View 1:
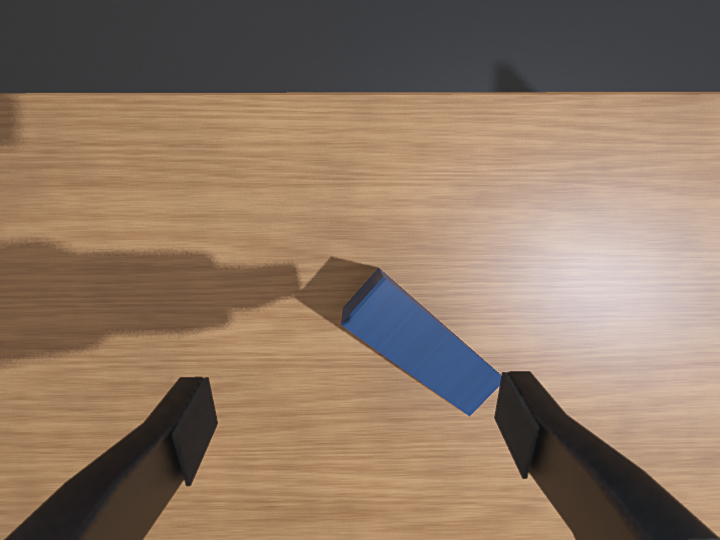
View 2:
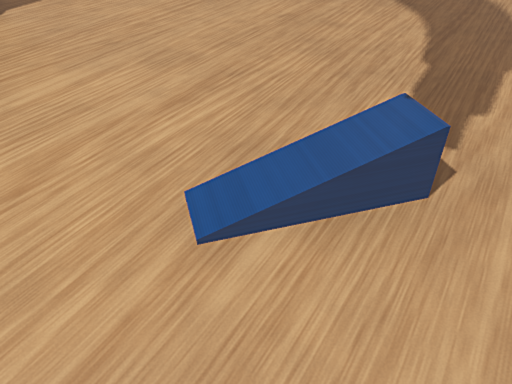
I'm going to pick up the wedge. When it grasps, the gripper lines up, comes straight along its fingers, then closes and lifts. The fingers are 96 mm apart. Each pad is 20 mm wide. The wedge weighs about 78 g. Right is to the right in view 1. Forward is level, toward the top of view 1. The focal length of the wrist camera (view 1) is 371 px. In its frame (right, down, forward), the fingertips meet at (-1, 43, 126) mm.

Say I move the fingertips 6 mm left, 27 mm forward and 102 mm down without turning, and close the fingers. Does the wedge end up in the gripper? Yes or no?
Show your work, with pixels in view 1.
Open fingertips: (266, 276) and (425, 274)
Their height above the table: 17 mm
Way in: clear.
The fingers overlap it by 26 mm from their tips.
They meet a corner or a slope.
That's too steep for friction to hold.
Answer: No

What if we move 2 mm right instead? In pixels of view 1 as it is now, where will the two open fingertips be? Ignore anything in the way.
(221, 400) and (504, 395)

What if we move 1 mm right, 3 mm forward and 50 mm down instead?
(254, 343) and (458, 340)

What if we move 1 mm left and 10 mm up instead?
(197, 416) and (505, 410)

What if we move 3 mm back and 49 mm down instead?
(253, 357) and (457, 353)

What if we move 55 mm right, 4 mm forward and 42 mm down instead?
(370, 346) and (581, 342)

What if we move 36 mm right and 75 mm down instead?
(332, 332) and (510, 330)

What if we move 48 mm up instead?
(128, 510) and (583, 500)
